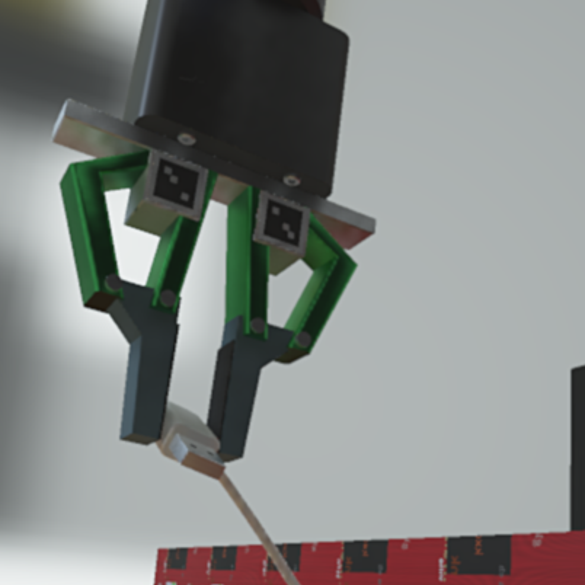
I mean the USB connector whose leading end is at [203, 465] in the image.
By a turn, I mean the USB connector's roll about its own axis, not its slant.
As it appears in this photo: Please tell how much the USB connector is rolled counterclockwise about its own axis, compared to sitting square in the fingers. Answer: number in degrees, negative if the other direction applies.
-11
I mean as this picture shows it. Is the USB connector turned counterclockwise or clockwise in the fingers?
clockwise
